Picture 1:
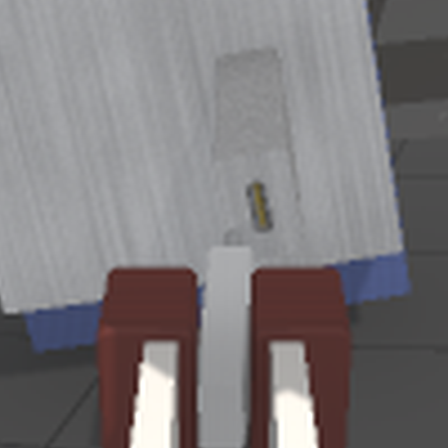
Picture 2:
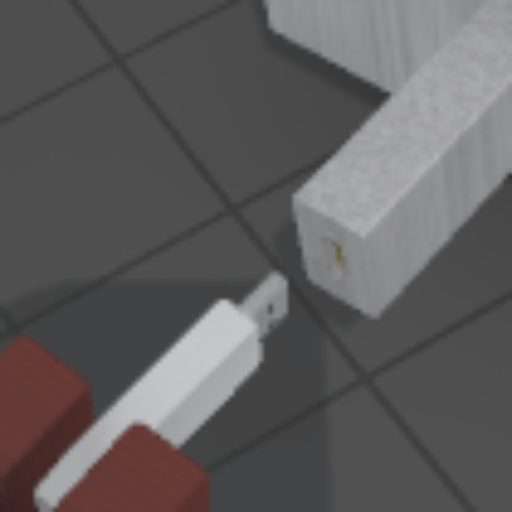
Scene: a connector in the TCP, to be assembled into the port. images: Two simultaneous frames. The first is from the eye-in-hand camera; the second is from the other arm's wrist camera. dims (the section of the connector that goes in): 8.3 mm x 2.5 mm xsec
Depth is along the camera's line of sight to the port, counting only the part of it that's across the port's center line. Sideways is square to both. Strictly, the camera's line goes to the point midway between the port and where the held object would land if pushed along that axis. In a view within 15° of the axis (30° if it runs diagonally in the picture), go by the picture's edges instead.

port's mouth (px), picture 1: [259, 207]
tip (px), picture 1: [233, 254]
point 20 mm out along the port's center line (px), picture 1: [262, 274]
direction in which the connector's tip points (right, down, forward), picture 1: [0.04, -0.33, 0.94]
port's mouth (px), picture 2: [334, 259]
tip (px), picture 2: [281, 291]
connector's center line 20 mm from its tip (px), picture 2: [166, 405]
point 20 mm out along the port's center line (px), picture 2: [223, 376]
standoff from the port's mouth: 5.0 mm
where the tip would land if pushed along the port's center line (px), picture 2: [308, 262]
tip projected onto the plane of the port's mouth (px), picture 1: [233, 238]
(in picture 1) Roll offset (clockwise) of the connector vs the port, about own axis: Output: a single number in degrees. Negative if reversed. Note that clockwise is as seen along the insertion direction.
10
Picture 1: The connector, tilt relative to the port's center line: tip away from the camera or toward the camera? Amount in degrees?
toward, 1°
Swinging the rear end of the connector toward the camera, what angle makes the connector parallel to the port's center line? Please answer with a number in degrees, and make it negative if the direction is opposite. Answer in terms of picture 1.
1
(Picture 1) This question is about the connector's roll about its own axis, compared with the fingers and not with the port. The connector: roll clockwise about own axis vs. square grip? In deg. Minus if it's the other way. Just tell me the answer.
-1
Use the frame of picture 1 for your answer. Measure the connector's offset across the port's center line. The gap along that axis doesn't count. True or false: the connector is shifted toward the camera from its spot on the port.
False
